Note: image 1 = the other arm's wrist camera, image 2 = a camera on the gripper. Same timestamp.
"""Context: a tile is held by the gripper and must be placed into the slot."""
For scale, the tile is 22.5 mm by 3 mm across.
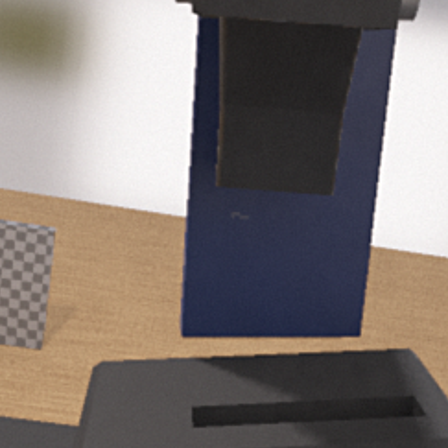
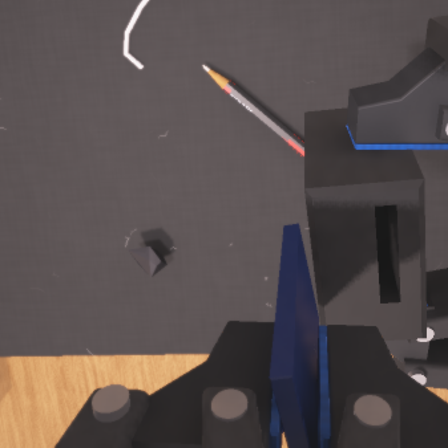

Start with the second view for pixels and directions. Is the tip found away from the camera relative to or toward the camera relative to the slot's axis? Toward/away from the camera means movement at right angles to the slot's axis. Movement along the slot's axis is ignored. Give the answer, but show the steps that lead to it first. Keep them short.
The second view: tip at (301, 272), slot at (388, 256)
The first view: tip at (270, 333), slot at (307, 411)
Let g be the gap along the axis, d the offset away from the second view's camera, and s the offset to the right in the second view
s ≈ -17.4 mm
In the second view it looks 0.0 mm out along the axis: 0.61 g + 0.78 d + 0.1 s = 0.0
In the first view it looks 9.1 mm out along the axis: 0.87 g - 0.1 d - 0.48 s = 9.1
Solving: g = 1.0 mm, d = 1.4 mm
=> away
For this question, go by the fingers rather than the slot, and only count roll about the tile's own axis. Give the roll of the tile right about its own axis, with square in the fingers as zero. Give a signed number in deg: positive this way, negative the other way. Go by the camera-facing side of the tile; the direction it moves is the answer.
-11
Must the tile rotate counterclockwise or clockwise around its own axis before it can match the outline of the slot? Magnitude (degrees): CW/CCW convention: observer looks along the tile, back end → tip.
5 deg clockwise
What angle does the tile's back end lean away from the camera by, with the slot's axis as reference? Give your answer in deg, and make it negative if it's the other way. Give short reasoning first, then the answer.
Tip at (301, 272)
30 mm back along its center line: (299, 391)
If it were straight, that would be at (300, 403)
The difference has a component of 11.0 px toward the camera
At about 4.87 px/mm, that's 11.0 / 4.87 = 2.3 mm
Its back end leans asin(2.3 / 30) = 4° that way, so its tip points away from the camera
=> -4
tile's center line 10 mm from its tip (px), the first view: (277, 257)
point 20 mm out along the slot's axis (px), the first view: (312, 222)
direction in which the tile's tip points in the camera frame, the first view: [-0.08, 0.97, 0.24]
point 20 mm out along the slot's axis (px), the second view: (405, 332)
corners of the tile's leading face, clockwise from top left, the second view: (283, 225), (299, 222), (319, 317), (304, 319)
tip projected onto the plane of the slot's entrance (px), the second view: (302, 269)
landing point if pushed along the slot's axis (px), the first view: (270, 341)
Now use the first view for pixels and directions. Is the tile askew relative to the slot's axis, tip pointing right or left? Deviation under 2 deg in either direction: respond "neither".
left
